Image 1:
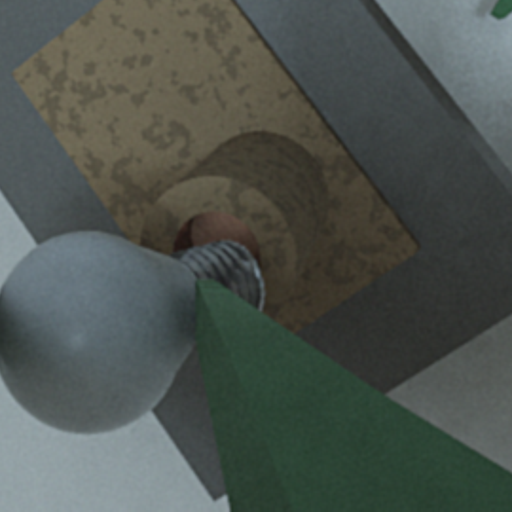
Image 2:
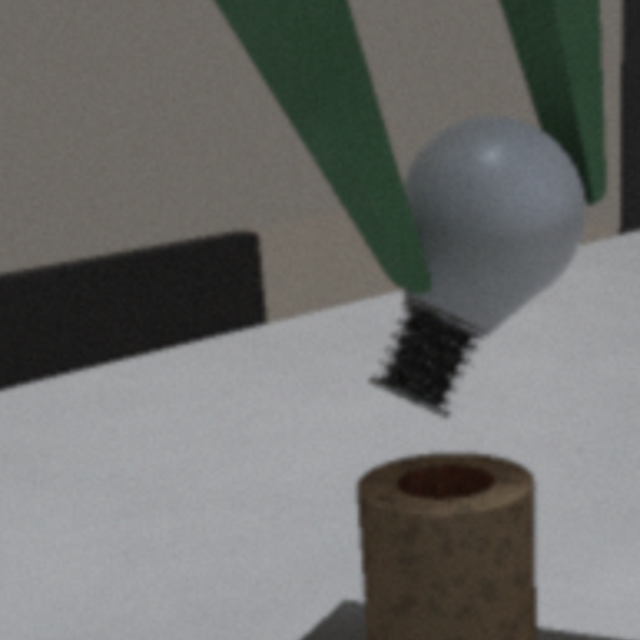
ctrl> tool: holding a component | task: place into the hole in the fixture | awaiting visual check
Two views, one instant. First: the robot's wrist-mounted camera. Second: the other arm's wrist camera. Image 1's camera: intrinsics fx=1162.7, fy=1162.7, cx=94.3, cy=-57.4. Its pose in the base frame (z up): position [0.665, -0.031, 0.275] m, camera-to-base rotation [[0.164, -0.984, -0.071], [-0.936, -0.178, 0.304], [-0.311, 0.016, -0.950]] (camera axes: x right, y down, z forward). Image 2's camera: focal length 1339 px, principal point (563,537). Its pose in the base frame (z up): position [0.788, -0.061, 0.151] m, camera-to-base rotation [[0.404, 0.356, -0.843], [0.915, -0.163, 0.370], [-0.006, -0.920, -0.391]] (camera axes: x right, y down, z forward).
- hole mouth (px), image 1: (216,256)
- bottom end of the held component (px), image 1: (234,281)
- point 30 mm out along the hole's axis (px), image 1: (173,310)
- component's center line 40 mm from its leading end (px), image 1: (35,347)
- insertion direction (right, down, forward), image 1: [0.31, -0.02, 0.95]
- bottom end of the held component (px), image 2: (408,401)
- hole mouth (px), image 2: (445,481)
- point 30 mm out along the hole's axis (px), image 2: (437,291)
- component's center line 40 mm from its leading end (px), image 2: (518,155)
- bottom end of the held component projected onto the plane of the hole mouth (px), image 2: (412,490)
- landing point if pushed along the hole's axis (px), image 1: (250,257)
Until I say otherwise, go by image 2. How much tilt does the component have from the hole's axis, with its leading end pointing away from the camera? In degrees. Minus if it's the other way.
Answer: -17
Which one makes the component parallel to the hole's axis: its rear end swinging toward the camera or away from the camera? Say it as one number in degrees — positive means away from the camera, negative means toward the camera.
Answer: -17
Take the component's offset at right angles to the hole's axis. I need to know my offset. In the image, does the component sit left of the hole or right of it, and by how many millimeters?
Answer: Left of it, 5.1 mm
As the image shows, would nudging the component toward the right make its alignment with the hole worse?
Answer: No
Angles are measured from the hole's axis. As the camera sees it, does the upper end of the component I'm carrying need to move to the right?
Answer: No
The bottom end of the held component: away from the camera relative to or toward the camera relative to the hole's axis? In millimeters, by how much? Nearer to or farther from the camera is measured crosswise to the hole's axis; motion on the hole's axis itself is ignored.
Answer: toward, 3.0 mm
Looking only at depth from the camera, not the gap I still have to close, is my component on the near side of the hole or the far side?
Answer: It's on the near side.
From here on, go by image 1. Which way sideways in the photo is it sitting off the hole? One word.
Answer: right
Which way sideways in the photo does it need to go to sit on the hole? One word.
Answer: left
